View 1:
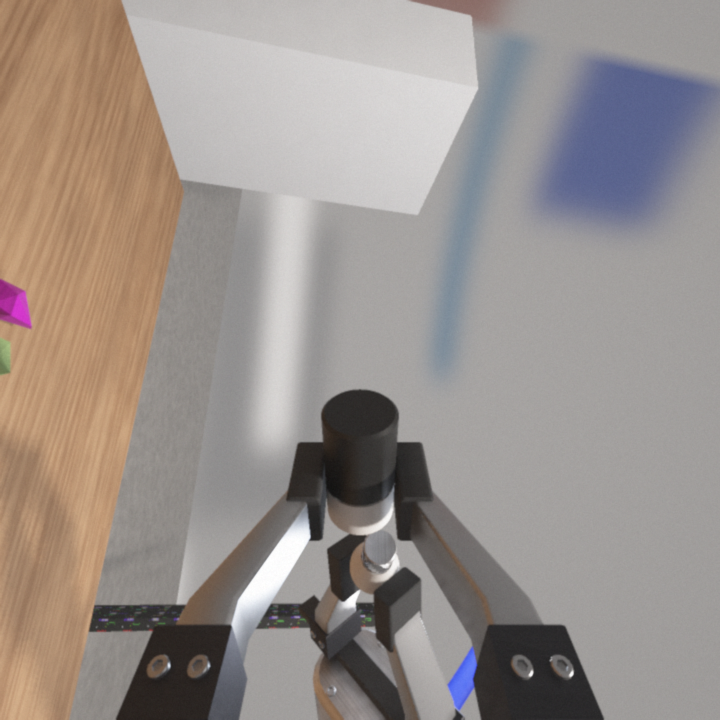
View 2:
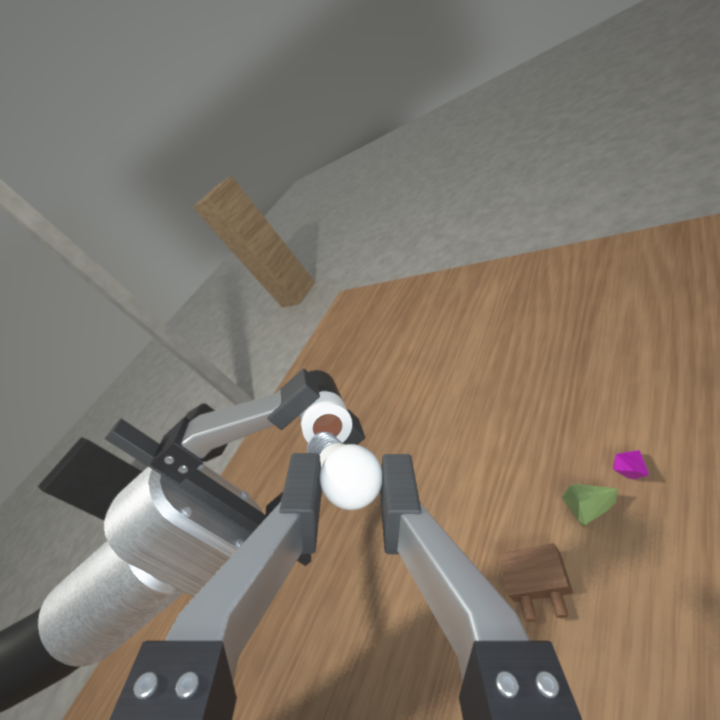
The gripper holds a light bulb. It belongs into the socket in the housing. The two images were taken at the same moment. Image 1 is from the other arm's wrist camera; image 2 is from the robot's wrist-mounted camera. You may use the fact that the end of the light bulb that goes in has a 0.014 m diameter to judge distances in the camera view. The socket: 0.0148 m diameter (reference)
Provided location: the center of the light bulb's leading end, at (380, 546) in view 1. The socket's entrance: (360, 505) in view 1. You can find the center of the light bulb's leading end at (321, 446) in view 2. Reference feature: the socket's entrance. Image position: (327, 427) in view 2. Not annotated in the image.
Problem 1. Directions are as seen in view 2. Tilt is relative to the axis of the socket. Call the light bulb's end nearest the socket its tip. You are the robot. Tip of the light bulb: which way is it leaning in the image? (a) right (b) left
b
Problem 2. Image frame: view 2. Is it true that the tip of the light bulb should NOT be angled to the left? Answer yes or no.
yes
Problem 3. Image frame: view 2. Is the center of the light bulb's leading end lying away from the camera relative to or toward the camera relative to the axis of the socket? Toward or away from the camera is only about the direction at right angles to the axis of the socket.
toward
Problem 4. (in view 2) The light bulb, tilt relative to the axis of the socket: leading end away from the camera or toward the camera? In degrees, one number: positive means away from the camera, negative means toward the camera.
+5
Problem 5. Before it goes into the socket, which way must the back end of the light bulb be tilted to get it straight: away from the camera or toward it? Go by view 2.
The back end must be tilted 5° away from the camera.
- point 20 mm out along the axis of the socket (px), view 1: (360, 537)
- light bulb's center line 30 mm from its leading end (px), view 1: (374, 567)
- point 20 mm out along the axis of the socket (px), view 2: (334, 449)
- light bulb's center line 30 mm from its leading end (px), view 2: (352, 478)
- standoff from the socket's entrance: 0.025 m
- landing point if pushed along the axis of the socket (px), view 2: (314, 418)
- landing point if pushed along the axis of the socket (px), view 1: (382, 508)
